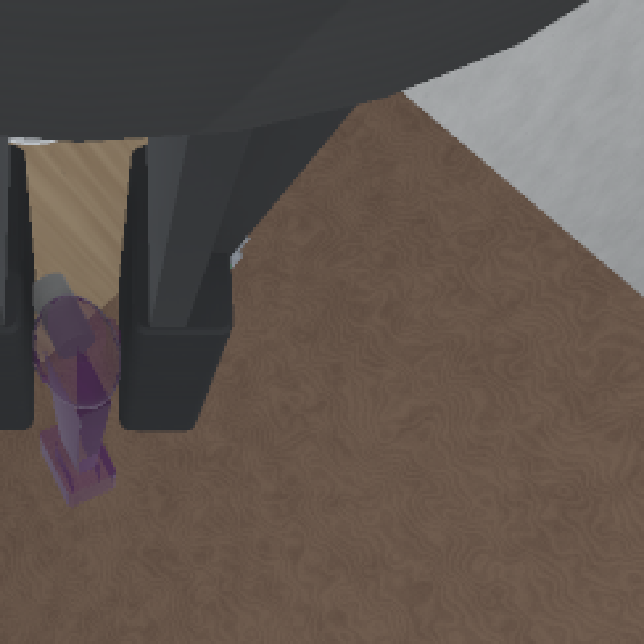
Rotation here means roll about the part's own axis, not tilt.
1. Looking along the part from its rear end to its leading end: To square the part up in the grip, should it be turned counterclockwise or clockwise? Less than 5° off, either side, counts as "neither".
Clockwise

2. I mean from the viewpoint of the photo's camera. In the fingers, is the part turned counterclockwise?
Yes

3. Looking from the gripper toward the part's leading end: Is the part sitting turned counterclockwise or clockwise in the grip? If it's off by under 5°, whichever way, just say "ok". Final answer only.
Counterclockwise
